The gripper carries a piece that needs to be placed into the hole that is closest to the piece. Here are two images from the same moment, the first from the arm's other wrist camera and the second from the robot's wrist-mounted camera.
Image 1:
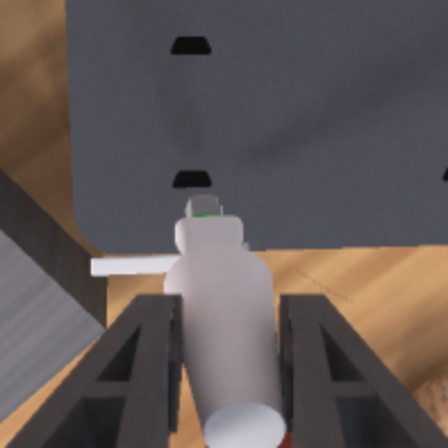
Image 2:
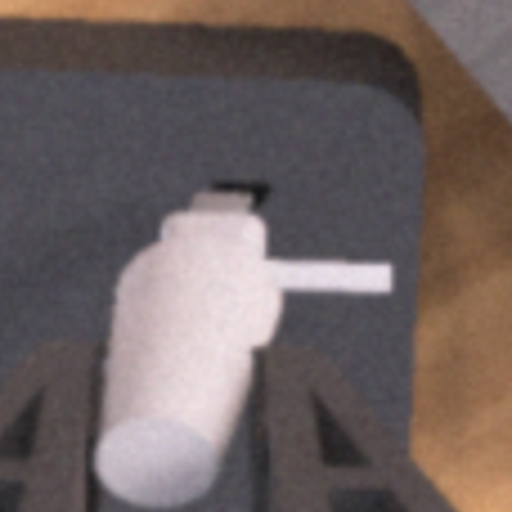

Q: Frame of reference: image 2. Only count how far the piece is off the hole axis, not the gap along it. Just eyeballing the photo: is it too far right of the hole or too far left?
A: It's too far left.

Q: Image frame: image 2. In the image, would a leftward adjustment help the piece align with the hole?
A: No

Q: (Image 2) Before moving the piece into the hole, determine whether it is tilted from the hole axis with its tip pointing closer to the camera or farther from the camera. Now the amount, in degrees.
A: farther, 2°

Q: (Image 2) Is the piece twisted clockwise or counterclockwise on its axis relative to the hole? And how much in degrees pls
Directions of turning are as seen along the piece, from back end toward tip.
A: counterclockwise, 1°
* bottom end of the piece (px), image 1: (202, 198)
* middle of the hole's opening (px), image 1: (192, 179)
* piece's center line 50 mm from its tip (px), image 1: (239, 403)
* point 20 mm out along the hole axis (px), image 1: (202, 235)
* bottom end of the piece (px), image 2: (224, 199)
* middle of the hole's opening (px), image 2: (240, 195)
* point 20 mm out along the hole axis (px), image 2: (223, 276)
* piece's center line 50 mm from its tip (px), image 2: (164, 431)
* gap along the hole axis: 4.5 mm
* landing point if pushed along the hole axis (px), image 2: (228, 182)
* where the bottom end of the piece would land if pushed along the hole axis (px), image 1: (200, 186)
